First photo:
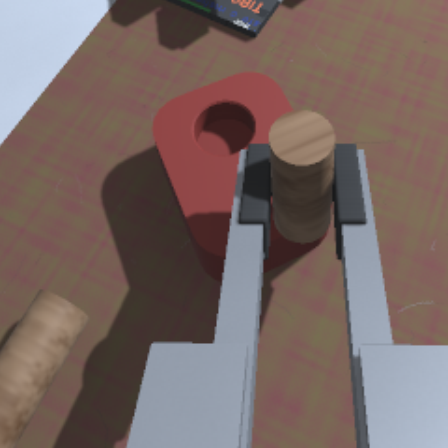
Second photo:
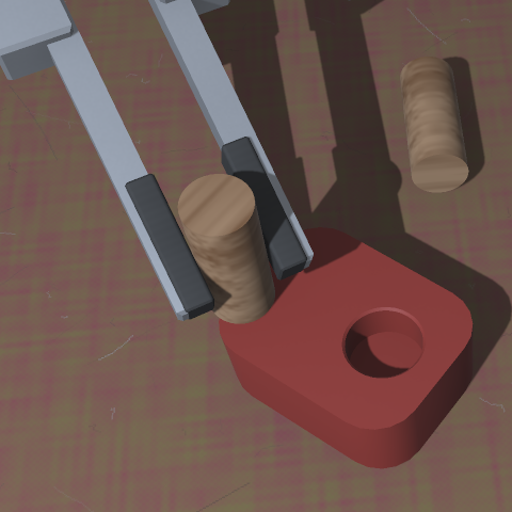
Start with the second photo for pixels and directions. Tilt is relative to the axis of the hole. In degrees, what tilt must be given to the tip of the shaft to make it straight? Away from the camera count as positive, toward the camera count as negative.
-5°
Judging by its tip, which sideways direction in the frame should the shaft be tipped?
Right
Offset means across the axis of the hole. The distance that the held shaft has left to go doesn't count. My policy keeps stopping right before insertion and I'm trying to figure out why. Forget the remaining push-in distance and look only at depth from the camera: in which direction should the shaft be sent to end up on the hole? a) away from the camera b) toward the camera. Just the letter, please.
b
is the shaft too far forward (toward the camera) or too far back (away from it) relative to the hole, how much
too far back, 22.8 mm
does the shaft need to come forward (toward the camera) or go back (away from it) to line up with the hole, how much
forward, 22.8 mm
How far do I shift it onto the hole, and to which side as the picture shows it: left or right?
30.7 mm to the right
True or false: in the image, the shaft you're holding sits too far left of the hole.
True
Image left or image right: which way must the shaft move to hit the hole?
Image right
